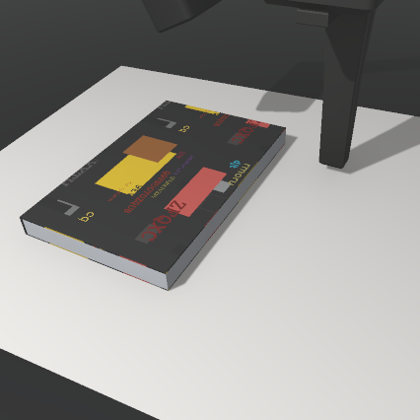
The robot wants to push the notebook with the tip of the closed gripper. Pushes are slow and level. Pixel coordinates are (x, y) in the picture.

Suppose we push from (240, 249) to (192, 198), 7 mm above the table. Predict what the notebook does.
It slides along with almost no turn.
